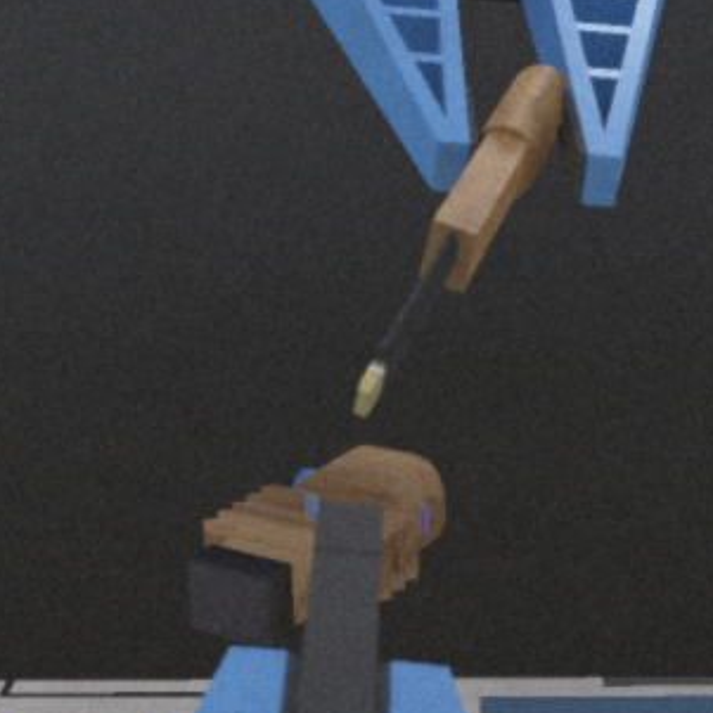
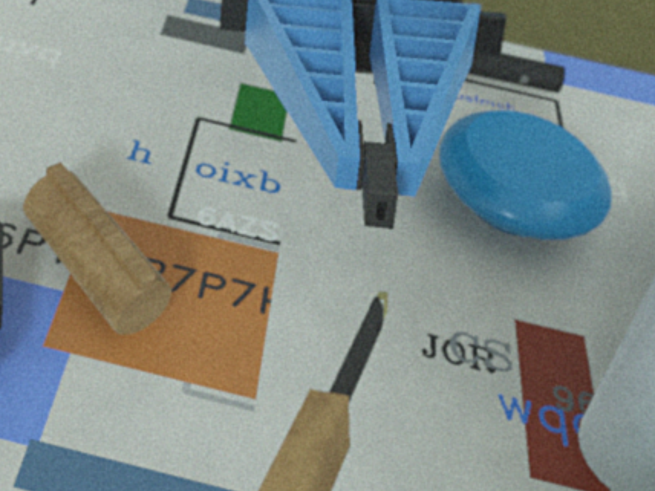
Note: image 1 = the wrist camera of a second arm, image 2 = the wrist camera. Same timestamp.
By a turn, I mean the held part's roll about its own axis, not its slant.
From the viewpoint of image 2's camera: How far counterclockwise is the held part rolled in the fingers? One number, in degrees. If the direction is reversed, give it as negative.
+7

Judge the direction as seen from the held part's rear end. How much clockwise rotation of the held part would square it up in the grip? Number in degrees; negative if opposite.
+7

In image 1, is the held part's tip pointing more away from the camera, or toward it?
toward
